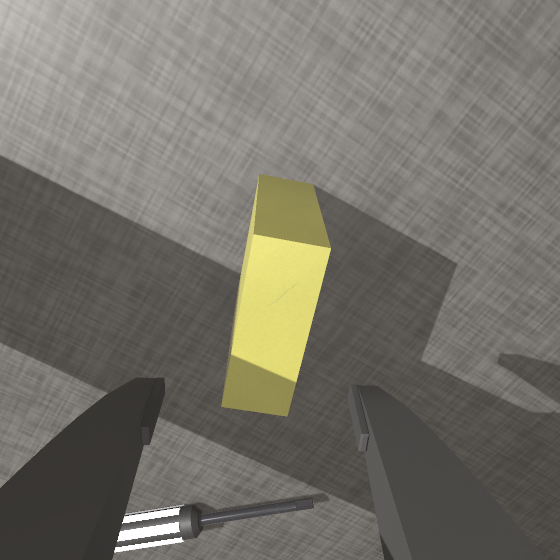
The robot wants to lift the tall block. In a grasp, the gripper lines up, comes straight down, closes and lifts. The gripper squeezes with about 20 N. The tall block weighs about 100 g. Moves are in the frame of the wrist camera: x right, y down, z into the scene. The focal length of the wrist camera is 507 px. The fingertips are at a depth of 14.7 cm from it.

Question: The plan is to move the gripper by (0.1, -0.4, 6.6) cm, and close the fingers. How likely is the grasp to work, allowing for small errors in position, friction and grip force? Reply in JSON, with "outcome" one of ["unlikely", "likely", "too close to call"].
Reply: {"outcome": "likely"}
